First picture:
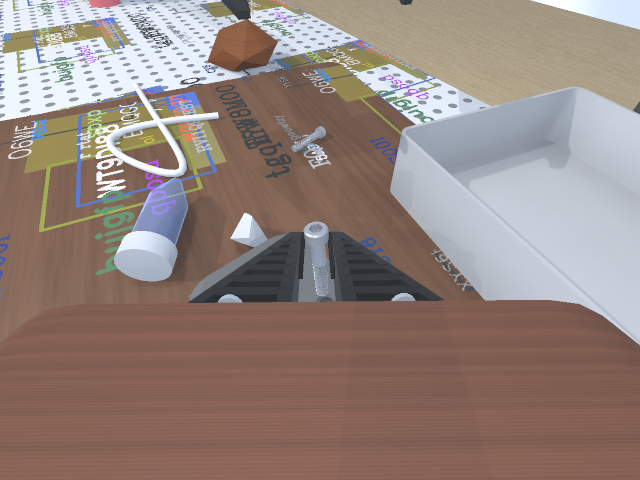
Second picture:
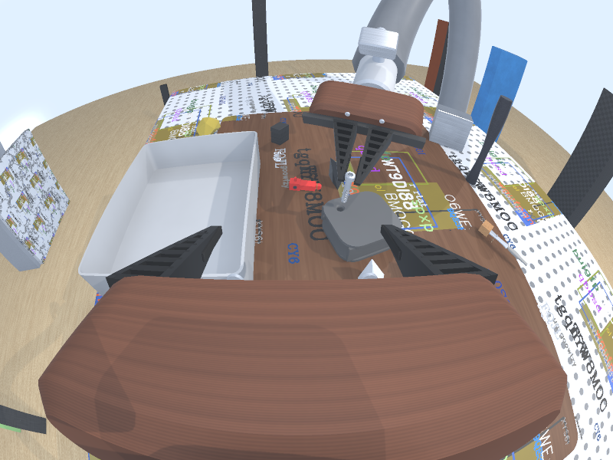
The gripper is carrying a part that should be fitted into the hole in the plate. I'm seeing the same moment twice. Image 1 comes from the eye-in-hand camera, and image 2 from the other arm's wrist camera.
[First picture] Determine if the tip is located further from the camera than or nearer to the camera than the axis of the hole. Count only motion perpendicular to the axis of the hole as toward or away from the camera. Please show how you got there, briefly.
The first picture: tip at [322, 291], hole at [327, 302]
The second picture: tip at [343, 200], hole at [340, 207]
Let g be the gap along the axis, d the offset away from the first picture's camera, and s the offset to the right in the first picture
s ≈ -2.3 mm
In the first picture it looks 4.6 mm out along the axis: 0.52 g + 0.86 d + 0.01 s = 4.6
In the second picture it looks 7.8 mm out along the axis: 0.72 g - 0.69 d + 0.12 s = 7.8
Solving: g = 10.4 mm, d = -0.9 mm
Answer: nearer
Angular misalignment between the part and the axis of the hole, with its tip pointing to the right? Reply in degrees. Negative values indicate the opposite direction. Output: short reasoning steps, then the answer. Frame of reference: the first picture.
Tip at [322, 291]
30 mm back along its center line: [317, 241]
If it were straight, that would be at [323, 248]
The difference has a component of 6.4 px to the left
At about 2.61 px/mm, that's 6.4 / 2.61 = 2.5 mm
Its top leans asin(2.5 / 30) = 5° that way, so its tip points to the right
Answer: 5
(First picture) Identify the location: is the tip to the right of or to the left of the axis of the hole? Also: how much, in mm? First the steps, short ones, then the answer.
Tip at [322, 291], hole at [327, 302]
Gap along the axis ≈ 10.4 mm
Pushed straight in, it lands at [322, 303]
Its miss has a component of 4.9 px to the left
Scale that way ≈ 2.13 px/mm
Offset = 4.9 / 2.13 = 2.3 mm
Answer: left, 2.3 mm
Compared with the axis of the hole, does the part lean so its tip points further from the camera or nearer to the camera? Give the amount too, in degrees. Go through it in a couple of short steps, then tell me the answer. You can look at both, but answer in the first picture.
If it were straight, the part would be seen about 33° from end-on
It's seen about 40° from end-on
Its top leans 40 - 33 = 7° further from the camera, so its tip points nearer to the camera
Answer: nearer, 7°
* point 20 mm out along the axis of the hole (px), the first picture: [328, 277]
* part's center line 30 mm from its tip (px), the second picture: [349, 179]
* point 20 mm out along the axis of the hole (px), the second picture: [342, 193]
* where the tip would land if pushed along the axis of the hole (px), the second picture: [342, 208]
